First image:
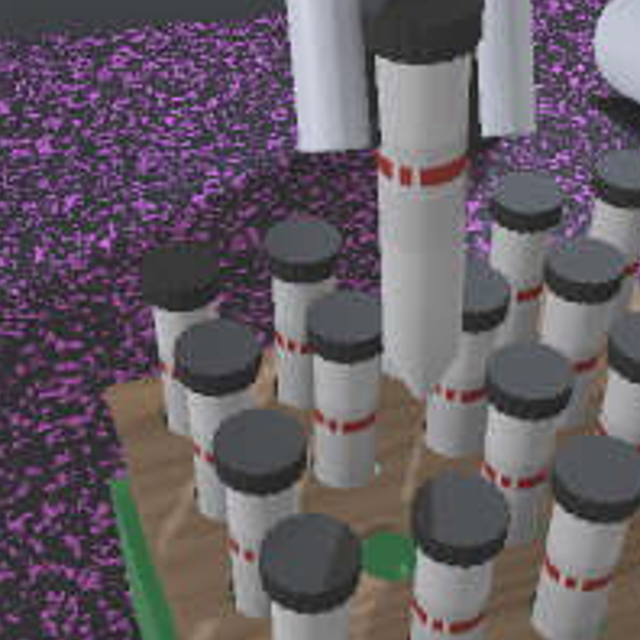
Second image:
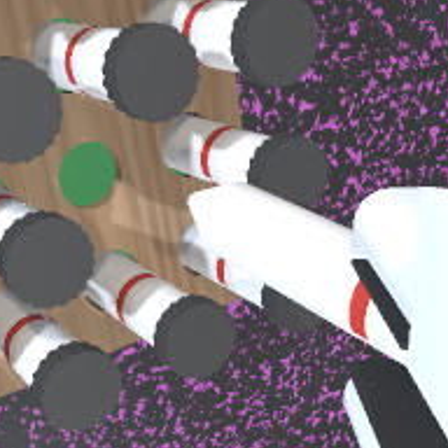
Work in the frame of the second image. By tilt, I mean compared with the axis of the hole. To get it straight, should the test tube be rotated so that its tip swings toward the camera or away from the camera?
Away from the camera
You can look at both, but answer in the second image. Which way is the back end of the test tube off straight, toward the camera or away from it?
Away from the camera, by 3°.
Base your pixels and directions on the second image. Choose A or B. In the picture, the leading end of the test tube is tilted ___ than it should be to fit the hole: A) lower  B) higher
B
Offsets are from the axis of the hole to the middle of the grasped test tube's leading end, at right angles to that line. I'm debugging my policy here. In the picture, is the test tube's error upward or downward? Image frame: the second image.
Upward
